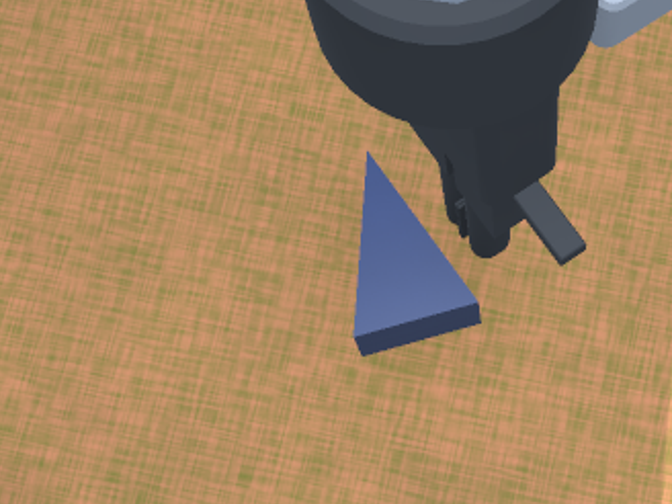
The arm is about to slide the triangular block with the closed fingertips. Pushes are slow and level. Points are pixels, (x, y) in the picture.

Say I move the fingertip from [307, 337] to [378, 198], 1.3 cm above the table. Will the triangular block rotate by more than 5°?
Yes
